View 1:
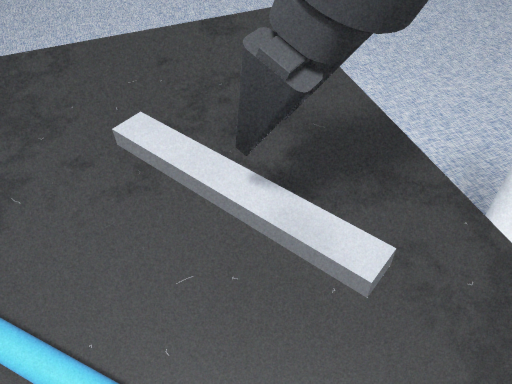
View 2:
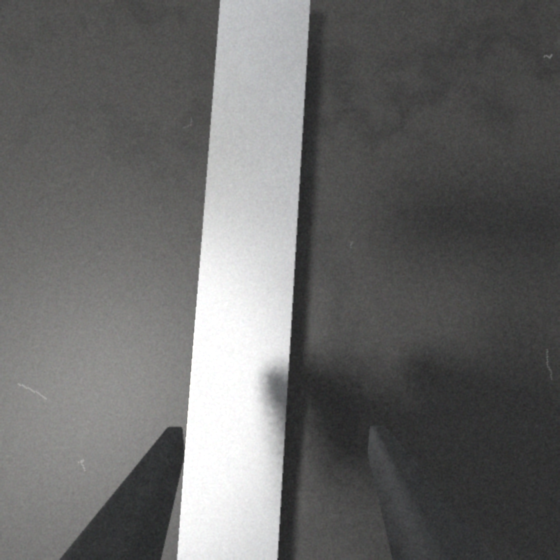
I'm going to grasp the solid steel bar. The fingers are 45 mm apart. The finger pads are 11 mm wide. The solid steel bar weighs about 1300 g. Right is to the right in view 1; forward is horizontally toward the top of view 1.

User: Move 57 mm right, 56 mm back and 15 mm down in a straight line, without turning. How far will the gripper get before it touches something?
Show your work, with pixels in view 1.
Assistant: Path of the gripper's tip: [261, 132] to [351, 202]
Height above the table: 67 mm to 53 mm
Nothing is in the way.
Answer: All the way
